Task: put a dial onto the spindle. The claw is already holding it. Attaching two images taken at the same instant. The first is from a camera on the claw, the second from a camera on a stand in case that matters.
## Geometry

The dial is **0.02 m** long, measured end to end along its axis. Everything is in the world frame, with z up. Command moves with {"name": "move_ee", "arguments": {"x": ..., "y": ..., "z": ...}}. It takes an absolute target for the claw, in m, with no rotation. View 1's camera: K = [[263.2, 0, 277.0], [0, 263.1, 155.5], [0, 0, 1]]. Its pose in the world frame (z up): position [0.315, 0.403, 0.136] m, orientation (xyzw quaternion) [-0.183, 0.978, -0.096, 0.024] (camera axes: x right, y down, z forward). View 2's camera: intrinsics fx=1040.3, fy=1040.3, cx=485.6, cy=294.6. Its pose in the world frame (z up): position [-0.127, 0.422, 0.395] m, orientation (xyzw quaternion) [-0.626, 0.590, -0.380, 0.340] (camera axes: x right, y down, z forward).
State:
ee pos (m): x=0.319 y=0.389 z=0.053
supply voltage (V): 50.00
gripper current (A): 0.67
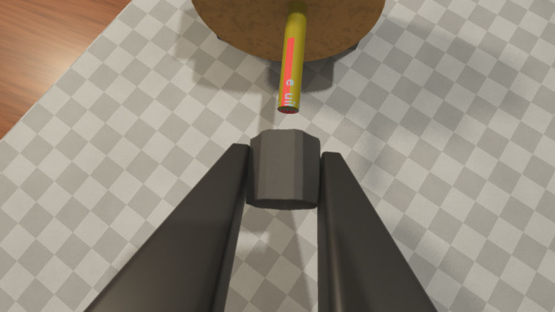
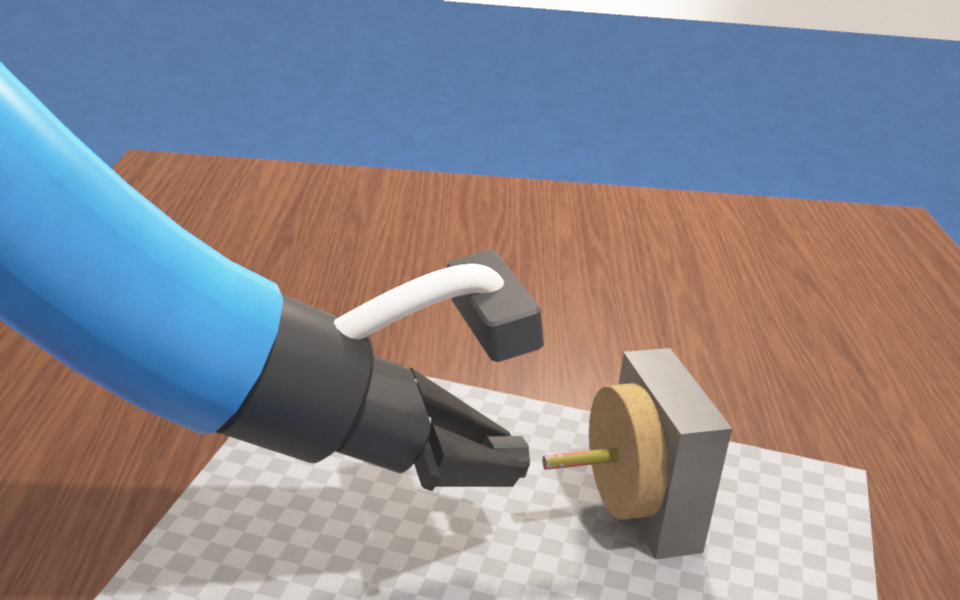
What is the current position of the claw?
x=0.319 y=0.389 z=0.053
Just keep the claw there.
{"name": "move_ee", "arguments": {"x": 0.319, "y": 0.389, "z": 0.053}}
